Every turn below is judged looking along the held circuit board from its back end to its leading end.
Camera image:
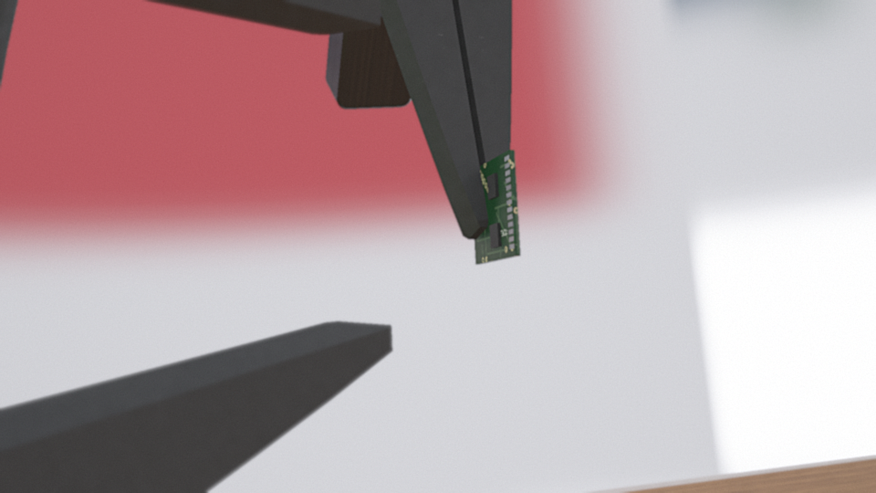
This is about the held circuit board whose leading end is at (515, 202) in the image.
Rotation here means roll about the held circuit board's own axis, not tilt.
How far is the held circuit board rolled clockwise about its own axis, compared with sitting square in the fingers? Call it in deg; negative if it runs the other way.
-0.2
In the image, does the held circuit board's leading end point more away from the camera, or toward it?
toward
